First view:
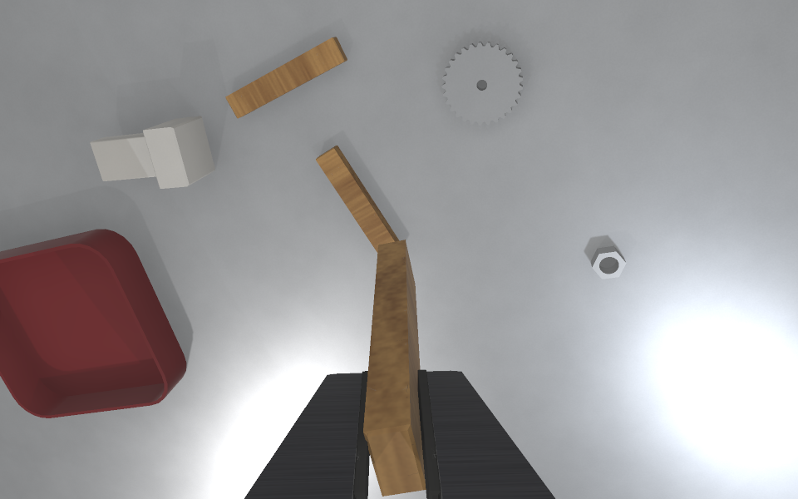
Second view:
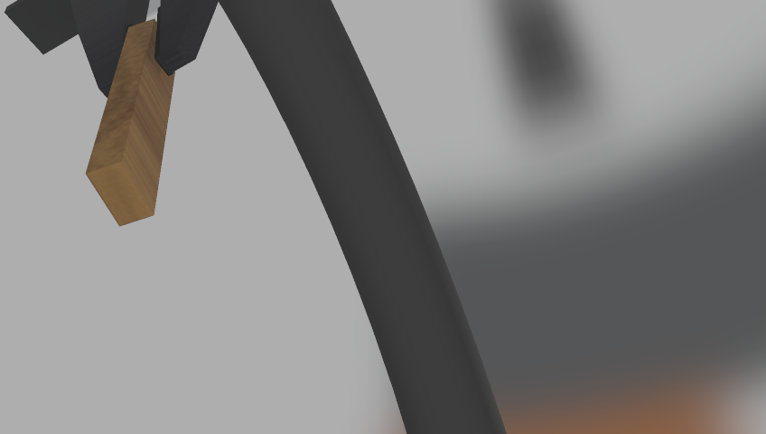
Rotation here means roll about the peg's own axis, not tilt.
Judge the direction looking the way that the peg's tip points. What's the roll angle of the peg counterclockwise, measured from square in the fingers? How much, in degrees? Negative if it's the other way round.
+10.9
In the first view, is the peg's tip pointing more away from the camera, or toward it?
Away
